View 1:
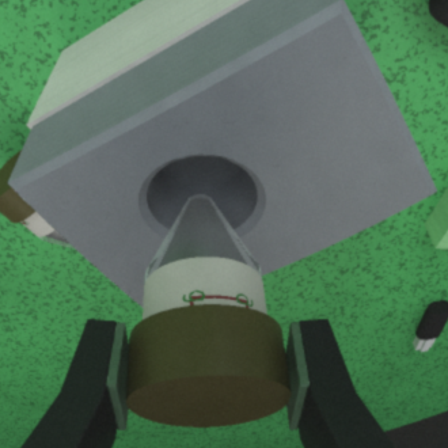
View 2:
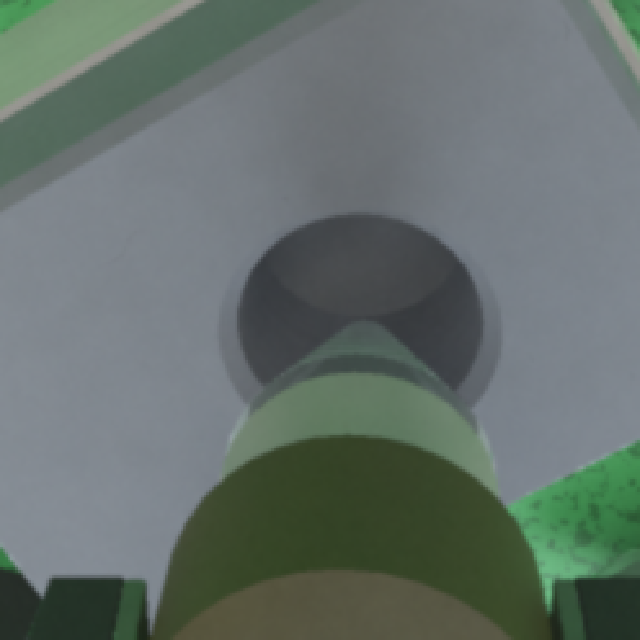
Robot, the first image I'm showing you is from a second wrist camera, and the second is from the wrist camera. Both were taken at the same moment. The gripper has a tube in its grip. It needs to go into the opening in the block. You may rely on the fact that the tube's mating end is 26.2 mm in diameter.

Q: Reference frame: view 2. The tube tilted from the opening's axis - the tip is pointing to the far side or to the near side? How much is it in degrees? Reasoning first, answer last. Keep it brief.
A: If it were straight, the tube would be seen about 37° from end-on
It's seen about 30° from end-on
Its rear end leans 37 - 30 = 7° to the near side, so its tip points to the far side
Answer: Far side, 7°

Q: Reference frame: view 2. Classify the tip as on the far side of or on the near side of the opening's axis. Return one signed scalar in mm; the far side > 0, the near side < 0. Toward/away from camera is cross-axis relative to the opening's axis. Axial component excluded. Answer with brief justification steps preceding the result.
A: View 2: tip at (365, 347), opening at (359, 335)
View 1: tip at (199, 202), opening at (202, 204)
Let g be the gap along the axis, d the offset away from view 2's camera, and s the offset to the right in view 2
s ≈ 0.6 mm
In view 2 it looks 1.2 mm out along the axis: 0.59 g + 0.81 d = 1.2
In view 1 it looks -0.5 mm out along the axis: 0.68 g - 0.73 d - 0.01 s = -0.5
Solving: g = 0.5 mm, d = 1.1 mm
Answer: 1.1

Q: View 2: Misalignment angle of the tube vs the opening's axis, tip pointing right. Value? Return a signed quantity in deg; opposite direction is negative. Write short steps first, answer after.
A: Tip at (365, 347)
30 mm back along its center line: (357, 529)
If it were straight, that would be at (364, 561)
The difference has a component of 7.6 px left
At about 11.06 px/mm, that's 7.6 / 11.06 = 0.7 mm
Its rear end leans asin(0.7 / 30) = 1° that way, so its tip points right
Answer: 1
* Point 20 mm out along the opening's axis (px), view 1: (203, 262)
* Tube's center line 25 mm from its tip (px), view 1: (203, 284)
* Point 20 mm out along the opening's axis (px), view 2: (358, 463)
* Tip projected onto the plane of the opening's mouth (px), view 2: (365, 344)
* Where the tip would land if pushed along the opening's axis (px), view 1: (199, 201)
